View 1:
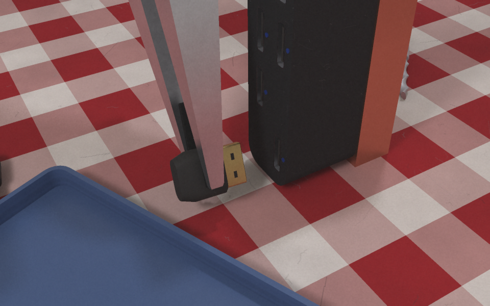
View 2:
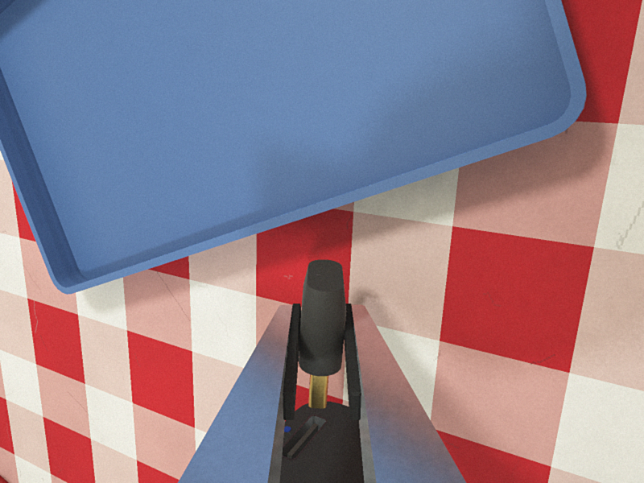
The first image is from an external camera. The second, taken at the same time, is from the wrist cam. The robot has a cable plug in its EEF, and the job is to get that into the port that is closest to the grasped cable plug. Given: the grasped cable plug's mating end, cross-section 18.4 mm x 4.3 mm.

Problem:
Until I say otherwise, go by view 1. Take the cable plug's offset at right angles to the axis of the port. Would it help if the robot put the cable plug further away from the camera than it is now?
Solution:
No
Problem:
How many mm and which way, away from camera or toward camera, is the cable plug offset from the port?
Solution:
2.6 mm away from the camera.
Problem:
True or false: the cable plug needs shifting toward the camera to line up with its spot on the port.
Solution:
True
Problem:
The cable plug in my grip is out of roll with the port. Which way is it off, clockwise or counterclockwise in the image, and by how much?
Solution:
Counterclockwise, by 27°.
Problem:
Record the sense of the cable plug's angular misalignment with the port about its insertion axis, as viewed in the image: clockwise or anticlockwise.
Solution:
anticlockwise
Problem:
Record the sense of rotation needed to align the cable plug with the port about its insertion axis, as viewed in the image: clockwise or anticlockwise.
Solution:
clockwise
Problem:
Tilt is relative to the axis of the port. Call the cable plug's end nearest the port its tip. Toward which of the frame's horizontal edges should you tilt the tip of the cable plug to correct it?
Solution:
Toward the top edge
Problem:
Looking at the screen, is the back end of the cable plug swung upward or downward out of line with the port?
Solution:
upward
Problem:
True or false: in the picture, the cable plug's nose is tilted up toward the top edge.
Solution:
False
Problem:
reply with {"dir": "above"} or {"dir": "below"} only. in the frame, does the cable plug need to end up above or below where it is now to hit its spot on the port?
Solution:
{"dir": "below"}
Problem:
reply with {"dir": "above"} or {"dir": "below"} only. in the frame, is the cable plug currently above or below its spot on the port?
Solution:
{"dir": "above"}
